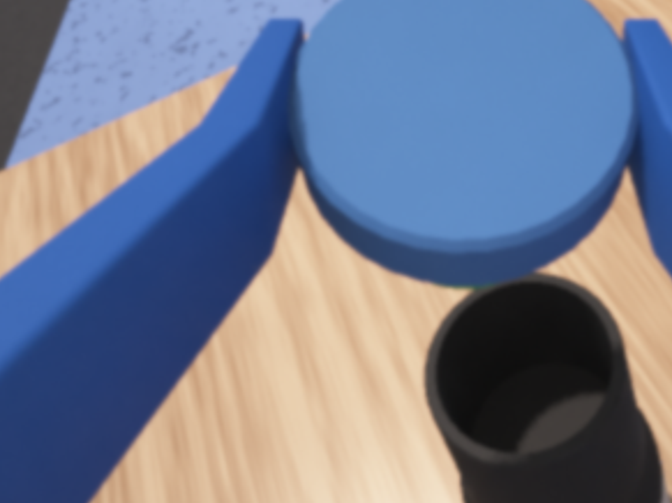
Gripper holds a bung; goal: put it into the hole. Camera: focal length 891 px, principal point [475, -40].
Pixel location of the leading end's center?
[463, 196]
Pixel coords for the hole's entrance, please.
[522, 360]
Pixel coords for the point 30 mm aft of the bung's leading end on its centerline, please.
[463, 81]
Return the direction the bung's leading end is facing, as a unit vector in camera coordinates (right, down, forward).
[-0.01, 0.67, 0.74]
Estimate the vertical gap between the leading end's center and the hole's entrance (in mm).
45 mm
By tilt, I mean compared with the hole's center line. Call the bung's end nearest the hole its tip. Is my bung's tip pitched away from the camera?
Yes.
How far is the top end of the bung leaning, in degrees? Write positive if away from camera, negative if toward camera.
-16°
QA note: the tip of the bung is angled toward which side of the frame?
Left
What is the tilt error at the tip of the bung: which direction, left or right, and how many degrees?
Left, 9°
